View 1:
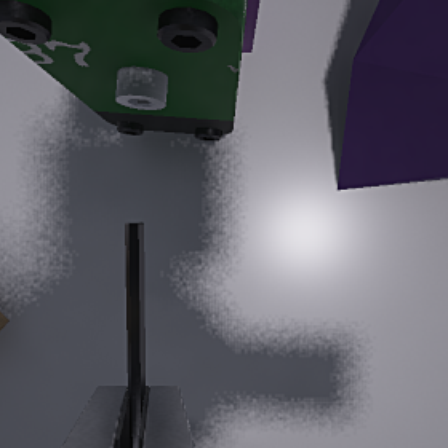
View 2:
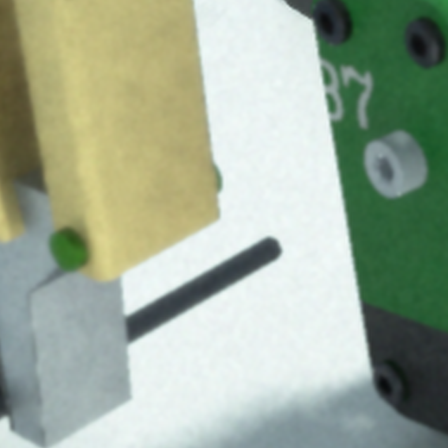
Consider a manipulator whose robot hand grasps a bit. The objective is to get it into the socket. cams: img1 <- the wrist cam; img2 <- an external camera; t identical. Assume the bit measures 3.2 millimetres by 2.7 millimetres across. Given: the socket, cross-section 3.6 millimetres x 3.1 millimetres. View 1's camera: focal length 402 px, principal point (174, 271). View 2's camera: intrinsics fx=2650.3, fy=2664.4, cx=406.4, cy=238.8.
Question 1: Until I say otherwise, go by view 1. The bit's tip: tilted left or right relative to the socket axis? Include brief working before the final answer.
Tip at (134, 222)
30 mm back along its center line: (136, 392)
If it were straight, that would be at (119, 394)
The difference has a component of 17.0 px right
At about 5.73 px/mm, that's 17.0 / 5.73 = 3.0 mm
Its back end leans asin(3.0 / 30) = 6° that way, so its tip points left
Answer: Left
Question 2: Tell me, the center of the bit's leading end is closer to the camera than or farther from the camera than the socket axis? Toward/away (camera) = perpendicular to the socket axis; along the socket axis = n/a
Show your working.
View 1: tip at (134, 222), socket at (140, 102)
View 2: tip at (275, 246), socket at (383, 169)
Let g be the gap along the axis, d the offset away from view 1's camera, and s the offset to the right in view 1
s ≈ 0.6 mm
In view 1 it looks 18.2 mm out along the axis: 0.97 g + 0.25 d = 18.2
In view 2 it looks 3.3 mm across the axis (down is positive): 0.79 d + 0.62 s = 3.3
Solving: g = 17.8 mm, d = 3.7 mm
Answer: Farther
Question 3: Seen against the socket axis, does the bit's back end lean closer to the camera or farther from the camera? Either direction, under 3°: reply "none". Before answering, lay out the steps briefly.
If it were straight, the bit would be seen about 92° from end-on
It's seen about 93° from end-on
Its back end leans 93 - 92 = 1° farther from the camera, so its tip points closer to the camera
Answer: none
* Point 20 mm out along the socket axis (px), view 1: (129, 236)
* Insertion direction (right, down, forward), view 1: [0.10, -0.99, -0.14]
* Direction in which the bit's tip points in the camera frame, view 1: [0.00, -0.99, -0.17]
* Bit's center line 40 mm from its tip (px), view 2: (20, 391)
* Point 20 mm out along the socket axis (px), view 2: (257, 224)
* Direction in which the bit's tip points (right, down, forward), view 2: [0.69, -0.41, 0.60]
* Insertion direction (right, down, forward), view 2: [0.76, -0.35, 0.55]
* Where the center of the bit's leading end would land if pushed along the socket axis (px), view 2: (386, 196)
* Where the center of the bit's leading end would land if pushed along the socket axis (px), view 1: (144, 109)
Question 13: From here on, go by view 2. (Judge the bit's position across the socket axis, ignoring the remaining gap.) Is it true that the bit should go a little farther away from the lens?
No
